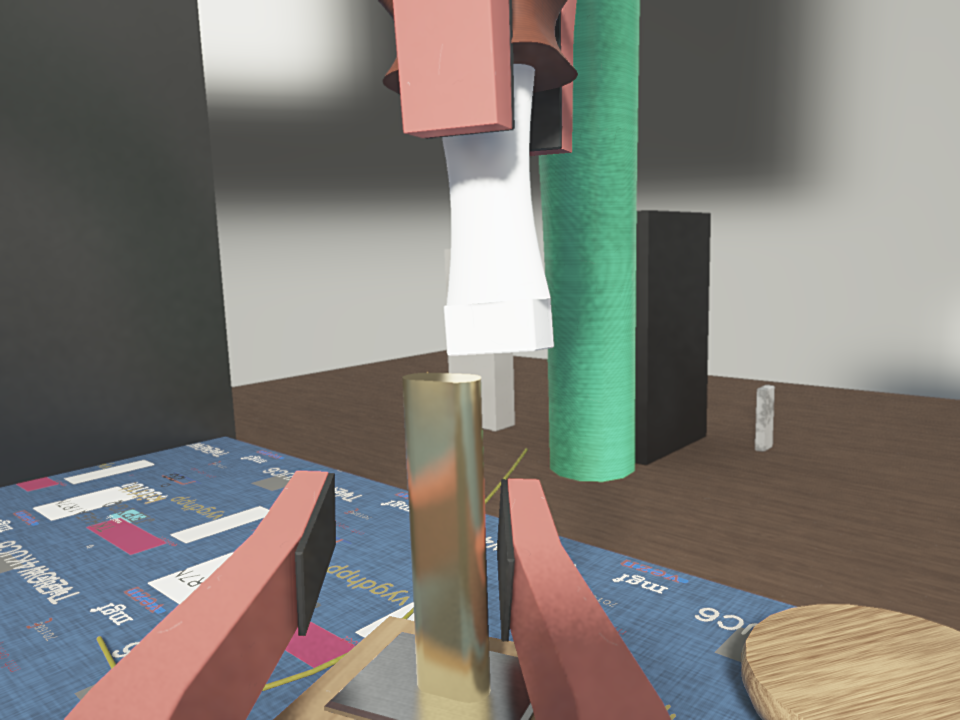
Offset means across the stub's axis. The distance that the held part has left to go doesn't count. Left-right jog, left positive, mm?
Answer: 11.3 mm
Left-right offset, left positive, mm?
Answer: -11.3 mm
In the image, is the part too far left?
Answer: No
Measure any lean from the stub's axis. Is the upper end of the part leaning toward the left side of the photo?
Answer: Yes
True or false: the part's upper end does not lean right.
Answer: true
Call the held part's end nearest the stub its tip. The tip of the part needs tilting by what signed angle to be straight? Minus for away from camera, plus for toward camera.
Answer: -6.4°
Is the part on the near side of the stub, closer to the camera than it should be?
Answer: No
